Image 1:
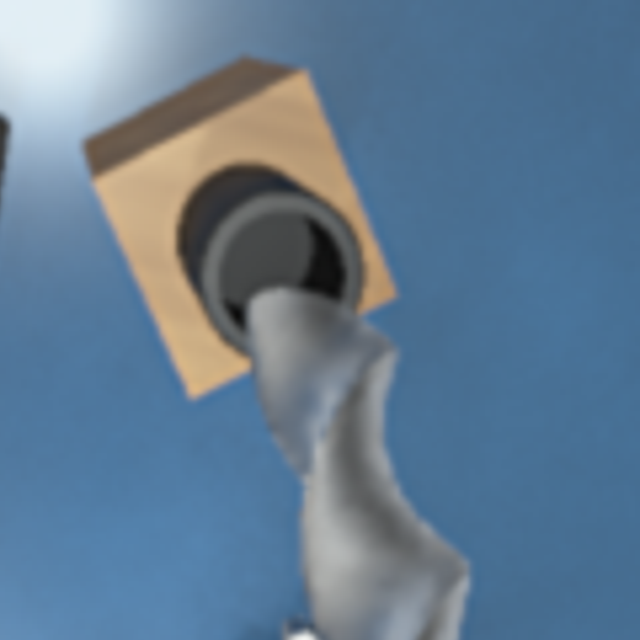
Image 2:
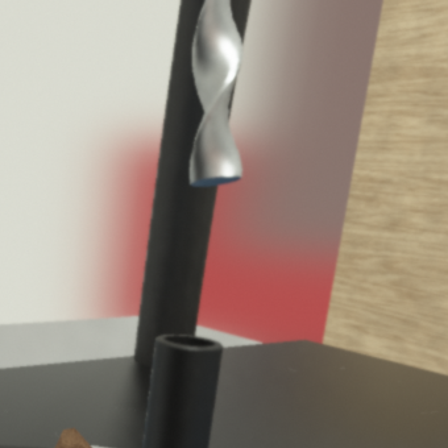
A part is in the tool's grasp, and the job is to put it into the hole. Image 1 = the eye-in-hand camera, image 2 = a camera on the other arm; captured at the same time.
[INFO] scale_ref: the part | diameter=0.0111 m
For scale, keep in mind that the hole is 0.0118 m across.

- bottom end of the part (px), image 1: [313, 326]
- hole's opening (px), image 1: [282, 278]
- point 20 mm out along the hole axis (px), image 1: [304, 303]
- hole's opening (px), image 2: [189, 341]
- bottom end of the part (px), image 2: [215, 181]
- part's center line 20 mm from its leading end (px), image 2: [216, 96]
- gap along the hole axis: 36 mm
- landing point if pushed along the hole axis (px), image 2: [193, 341]
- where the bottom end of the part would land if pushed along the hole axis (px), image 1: [271, 277]
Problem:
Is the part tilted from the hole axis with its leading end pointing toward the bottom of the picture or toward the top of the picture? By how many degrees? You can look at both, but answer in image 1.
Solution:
23 deg up
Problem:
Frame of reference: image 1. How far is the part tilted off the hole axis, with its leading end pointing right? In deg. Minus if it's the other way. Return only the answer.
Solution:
-4
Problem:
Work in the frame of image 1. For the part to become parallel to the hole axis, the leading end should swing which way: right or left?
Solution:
right
